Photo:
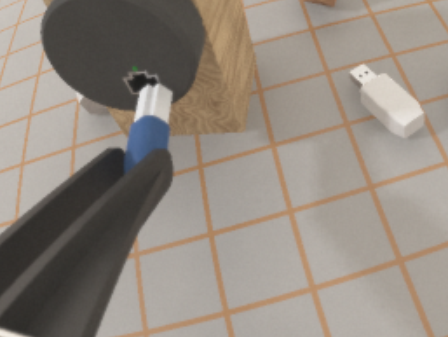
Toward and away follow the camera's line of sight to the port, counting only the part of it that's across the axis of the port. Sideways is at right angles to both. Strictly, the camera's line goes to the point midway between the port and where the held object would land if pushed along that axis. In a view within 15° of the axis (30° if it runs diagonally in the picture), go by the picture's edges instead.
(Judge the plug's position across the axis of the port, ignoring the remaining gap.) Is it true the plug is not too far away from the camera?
No
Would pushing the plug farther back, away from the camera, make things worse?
Yes
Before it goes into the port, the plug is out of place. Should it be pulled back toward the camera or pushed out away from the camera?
Pulled back
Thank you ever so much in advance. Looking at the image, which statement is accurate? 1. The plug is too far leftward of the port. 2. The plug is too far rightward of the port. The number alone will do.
2
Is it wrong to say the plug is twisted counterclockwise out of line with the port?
No
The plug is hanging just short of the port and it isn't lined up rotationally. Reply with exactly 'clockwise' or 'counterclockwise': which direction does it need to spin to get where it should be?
clockwise
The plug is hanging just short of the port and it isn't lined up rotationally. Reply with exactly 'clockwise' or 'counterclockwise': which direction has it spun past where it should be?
counterclockwise
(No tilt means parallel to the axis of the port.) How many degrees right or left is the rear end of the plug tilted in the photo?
5° right.
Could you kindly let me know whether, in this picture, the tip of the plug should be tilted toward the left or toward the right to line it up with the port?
The tip should be tilted toward the right.
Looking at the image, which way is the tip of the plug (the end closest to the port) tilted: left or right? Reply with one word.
left
